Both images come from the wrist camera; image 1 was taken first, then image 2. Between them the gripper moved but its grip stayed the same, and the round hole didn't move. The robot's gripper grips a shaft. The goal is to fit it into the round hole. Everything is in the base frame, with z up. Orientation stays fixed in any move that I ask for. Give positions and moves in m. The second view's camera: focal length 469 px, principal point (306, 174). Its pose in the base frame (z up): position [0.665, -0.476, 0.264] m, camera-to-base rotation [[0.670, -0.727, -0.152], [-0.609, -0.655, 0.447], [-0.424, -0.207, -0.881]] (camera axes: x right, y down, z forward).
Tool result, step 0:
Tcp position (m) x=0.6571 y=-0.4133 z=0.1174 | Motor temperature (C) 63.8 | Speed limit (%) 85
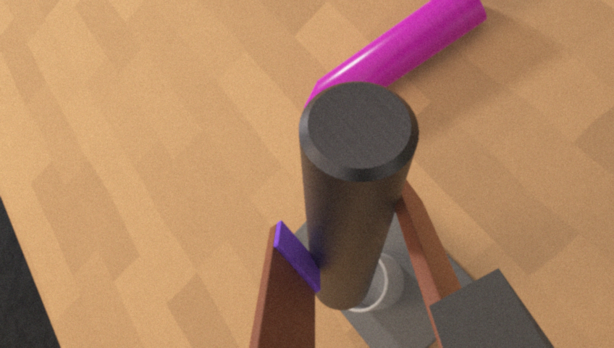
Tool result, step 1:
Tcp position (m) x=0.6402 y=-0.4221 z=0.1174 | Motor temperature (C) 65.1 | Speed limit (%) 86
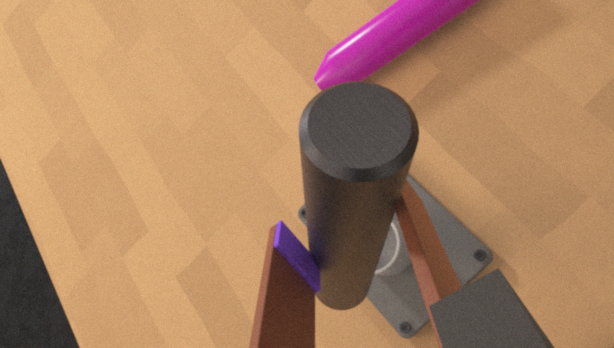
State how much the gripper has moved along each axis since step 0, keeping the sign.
x=-0.0169 y=-0.0088 z=0.0000
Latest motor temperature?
65.1 C
